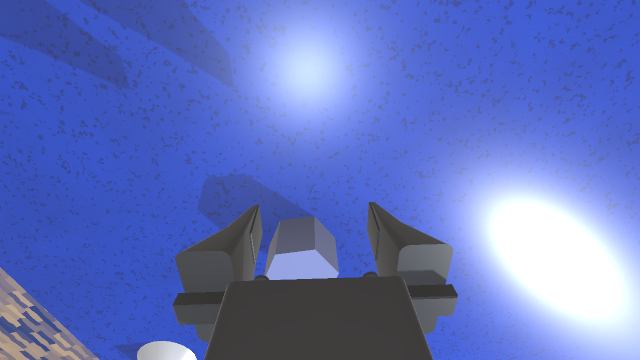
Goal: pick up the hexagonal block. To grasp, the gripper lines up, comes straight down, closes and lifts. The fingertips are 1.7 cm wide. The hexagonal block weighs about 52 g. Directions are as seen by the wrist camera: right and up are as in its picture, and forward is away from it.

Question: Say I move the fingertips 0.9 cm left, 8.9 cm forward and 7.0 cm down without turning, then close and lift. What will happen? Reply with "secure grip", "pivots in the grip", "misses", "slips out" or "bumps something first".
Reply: misses

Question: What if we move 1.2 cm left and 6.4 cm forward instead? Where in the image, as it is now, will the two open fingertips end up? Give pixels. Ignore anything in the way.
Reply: (260, 207) and (335, 205)

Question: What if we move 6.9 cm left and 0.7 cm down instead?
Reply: (118, 233) and (226, 230)

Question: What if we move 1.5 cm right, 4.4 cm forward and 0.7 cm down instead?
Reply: (297, 220) and (380, 218)

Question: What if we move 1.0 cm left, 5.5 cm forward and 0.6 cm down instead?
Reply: (261, 217) and (339, 215)
